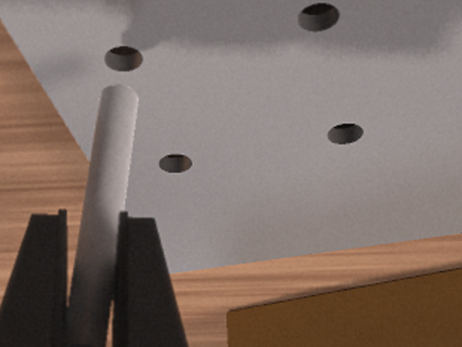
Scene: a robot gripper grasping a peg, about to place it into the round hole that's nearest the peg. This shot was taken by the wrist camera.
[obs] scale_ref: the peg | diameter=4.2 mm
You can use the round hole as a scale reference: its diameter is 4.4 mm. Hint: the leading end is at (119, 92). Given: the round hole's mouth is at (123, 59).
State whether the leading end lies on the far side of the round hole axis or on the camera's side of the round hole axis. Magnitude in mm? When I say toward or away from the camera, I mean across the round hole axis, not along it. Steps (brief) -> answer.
Leading end at (119, 92), round hole at (123, 59)
Gap along the axis ≈ 6.3 mm
Pushed straight in, it lands at (120, 49)
Its miss has a component of 10.0 px towards the camera
Scale that way ≈ 5.87 px/mm
Offset = 10.0 / 5.87 = 1.7 mm
So: 1.7 mm to the camera's side

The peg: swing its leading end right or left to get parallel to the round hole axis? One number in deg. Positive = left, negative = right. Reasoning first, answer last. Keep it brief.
Leading end at (119, 92)
20 mm back along its center line: (96, 253)
If it were straight, that would be at (116, 252)
The difference has a component of 19.7 px left
At about 10.1 px/mm, that's 19.7 / 10.1 = 2.0 mm
Its rear end leans asin(2.0 / 20) = 6° that way, so its leading end points right
So: 6

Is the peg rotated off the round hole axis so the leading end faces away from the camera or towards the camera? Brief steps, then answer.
If it were straight, the peg would be seen about 51° from end-on
It's seen about 53° from end-on
Its rear end leans 53 - 51 = 2° away from the camera, so its leading end points towards the camera
So: towards
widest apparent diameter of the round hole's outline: 39 px
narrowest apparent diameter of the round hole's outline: 25 px
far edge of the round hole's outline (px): (123, 71)
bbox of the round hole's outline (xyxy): [104, 46, 142, 71]
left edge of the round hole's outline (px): (104, 58)
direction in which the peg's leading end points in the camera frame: [0.13, -0.87, 0.48]
